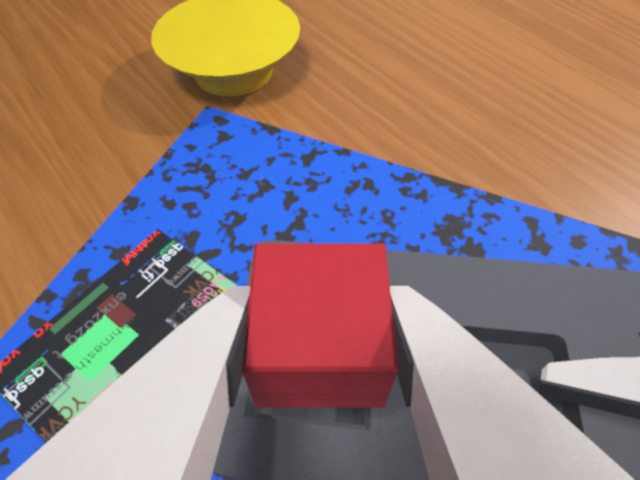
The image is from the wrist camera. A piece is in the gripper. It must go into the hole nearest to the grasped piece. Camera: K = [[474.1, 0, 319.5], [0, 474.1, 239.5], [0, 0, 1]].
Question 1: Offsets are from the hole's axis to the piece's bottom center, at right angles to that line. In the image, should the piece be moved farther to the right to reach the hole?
No

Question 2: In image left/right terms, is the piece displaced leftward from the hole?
No

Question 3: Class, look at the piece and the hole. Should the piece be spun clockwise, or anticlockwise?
clockwise

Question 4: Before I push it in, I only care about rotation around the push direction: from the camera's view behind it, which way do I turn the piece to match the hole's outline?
Clockwise

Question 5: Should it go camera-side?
No.

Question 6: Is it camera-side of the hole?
Yes.
